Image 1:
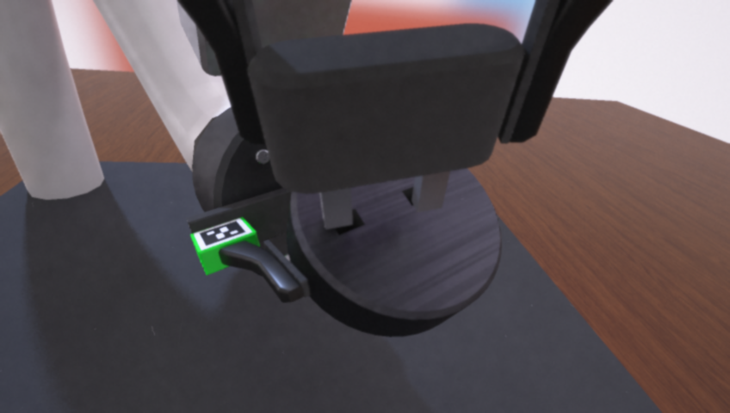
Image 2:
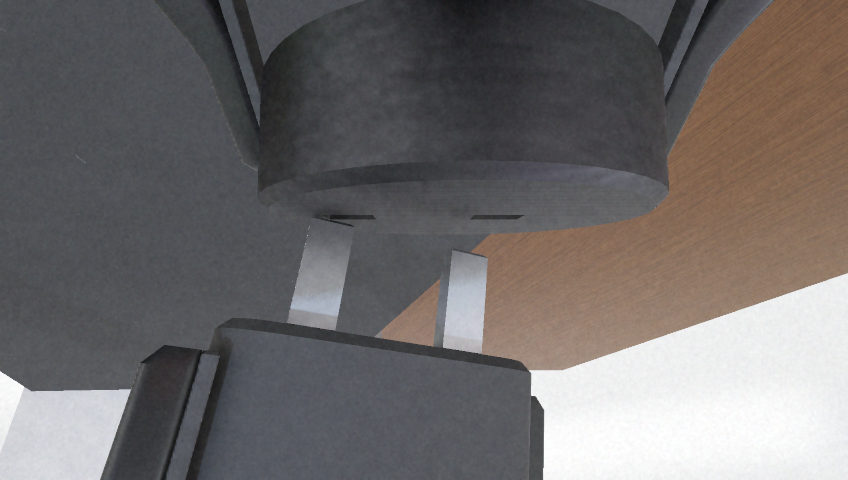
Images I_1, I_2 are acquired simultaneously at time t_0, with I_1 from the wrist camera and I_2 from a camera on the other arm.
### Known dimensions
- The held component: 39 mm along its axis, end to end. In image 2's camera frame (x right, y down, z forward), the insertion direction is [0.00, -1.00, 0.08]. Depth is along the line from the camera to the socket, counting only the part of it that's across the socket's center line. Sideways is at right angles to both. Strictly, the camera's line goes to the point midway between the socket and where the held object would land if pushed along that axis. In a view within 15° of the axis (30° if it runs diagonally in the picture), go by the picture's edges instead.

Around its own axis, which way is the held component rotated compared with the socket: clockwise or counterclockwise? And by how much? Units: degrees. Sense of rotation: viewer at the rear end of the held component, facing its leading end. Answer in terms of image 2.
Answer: clockwise, 19°
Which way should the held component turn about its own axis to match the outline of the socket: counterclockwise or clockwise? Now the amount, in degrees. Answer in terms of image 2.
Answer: counterclockwise, 19°
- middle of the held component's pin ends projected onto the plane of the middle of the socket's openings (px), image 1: (379, 220)
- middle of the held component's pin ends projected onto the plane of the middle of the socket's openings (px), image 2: (402, 219)
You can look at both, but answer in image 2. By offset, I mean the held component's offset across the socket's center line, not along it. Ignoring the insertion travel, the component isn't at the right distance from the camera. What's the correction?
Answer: Bring it closer to the camera.
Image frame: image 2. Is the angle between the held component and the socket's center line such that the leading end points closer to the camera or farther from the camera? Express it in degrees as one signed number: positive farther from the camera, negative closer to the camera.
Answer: 16
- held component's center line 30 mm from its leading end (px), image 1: (389, 99)
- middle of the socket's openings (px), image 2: (423, 217)
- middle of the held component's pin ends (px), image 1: (383, 213)
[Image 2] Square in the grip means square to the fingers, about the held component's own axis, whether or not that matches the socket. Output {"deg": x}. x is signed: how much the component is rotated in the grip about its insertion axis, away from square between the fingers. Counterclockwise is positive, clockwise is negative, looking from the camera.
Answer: {"deg": 13}
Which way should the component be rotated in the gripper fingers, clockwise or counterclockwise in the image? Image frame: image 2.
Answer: Clockwise
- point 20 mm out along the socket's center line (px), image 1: (411, 155)
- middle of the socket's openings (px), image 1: (384, 207)
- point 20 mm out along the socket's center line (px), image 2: (423, 352)
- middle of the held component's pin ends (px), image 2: (401, 239)
